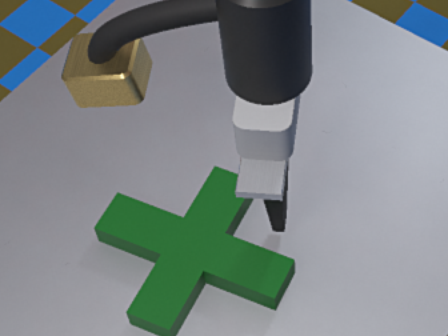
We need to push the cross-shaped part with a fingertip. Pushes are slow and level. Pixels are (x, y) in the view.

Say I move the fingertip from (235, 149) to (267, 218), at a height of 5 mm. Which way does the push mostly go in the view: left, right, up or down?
down

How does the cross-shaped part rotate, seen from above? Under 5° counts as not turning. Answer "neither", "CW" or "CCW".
CW
